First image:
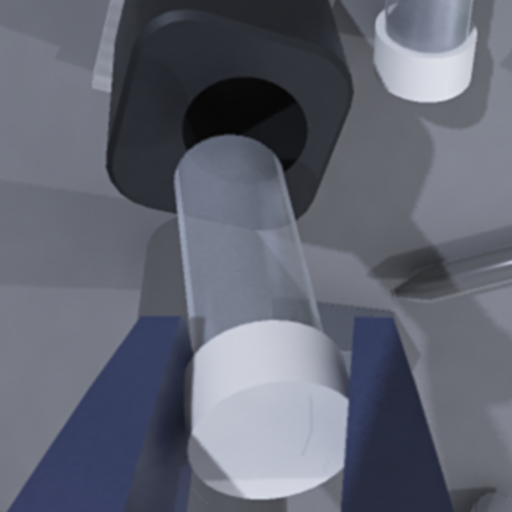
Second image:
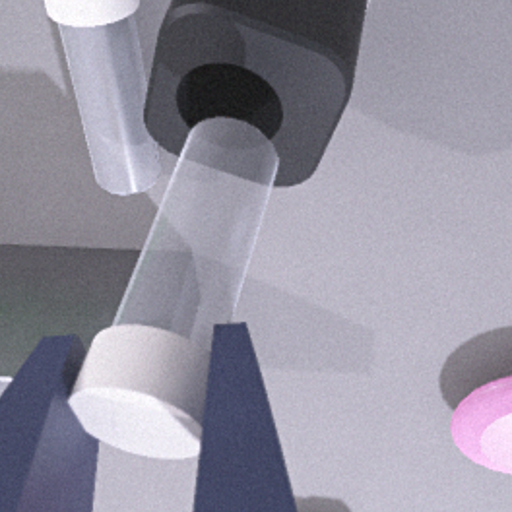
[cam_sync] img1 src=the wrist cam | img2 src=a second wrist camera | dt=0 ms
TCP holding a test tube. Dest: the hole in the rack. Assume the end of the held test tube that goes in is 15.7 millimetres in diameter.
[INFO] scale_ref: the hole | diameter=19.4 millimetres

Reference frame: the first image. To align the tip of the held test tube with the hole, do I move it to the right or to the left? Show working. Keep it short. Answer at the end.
Tip at [229, 178], hole at [245, 132]
Gap along the axis ≈ 11.3 mm
Pushed straight in, it lands at [225, 138]
Its miss has a component of 20.8 px to the left
Scale that way ≈ 6.52 px/mm
Offset = 20.8 / 6.52 = 3.2 mm
So: right

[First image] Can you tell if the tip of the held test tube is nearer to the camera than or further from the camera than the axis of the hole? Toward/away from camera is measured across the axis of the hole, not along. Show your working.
The first image: tip at [229, 178], hole at [245, 132]
The second image: tip at [233, 150], hole at [229, 108]
Let g be the gap along the axis, d the offset away from the first image's camera, and s the offset to the right in the first image
s ≈ -3.2 mm
In the first image it looks 6.4 mm out along the axis: 0.51 g + 0.86 d + 0.02 s = 6.4
In the second image it looks 6.3 mm out along the axis: 0.67 g - 0.69 d + 0.26 s = 6.3
Solving: g = 11.4 mm, d = 0.7 mm
So: further

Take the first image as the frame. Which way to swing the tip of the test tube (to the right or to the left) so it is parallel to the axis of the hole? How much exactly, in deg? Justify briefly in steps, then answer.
Tip at [229, 178]
50 mm back along its center line: [273, 424]
If it were straight, that would be at [252, 427]
The difference has a component of 21.5 px to the right
At about 9.17 px/mm, that's 21.5 / 9.17 = 2.3 mm
Its back end leans asin(2.3 / 50) = 3° that way, so its tip points to the left
So: 3 degrees right

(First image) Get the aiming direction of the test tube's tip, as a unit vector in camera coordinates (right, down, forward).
[-0.26, -0.64, 0.72]

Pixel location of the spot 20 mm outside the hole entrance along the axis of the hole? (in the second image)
[205, 189]

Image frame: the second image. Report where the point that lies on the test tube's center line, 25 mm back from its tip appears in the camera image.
[194, 264]

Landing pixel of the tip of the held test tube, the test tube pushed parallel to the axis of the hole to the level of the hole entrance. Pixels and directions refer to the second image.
[246, 105]

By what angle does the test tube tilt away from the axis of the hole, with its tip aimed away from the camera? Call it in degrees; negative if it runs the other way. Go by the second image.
-1

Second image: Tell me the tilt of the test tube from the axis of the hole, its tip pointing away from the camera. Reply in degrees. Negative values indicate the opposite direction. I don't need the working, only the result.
-1

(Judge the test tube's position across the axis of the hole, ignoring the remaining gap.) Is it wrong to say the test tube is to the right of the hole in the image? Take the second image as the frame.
No

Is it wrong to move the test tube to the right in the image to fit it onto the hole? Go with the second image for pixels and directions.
Yes
